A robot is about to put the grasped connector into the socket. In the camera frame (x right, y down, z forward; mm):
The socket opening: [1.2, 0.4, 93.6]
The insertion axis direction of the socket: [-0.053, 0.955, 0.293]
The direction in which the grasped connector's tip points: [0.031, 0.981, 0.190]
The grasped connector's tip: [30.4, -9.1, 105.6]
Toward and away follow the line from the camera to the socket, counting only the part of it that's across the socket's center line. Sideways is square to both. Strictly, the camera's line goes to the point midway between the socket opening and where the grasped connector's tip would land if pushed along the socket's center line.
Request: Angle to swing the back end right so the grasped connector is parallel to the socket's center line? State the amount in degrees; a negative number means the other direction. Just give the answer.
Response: 6
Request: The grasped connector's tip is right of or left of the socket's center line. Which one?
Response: right
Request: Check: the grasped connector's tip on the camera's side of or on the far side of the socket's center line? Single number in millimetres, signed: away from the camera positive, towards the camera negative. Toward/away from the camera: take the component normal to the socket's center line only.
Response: 19.0
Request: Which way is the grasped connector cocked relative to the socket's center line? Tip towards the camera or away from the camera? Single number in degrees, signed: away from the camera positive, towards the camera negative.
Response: -5
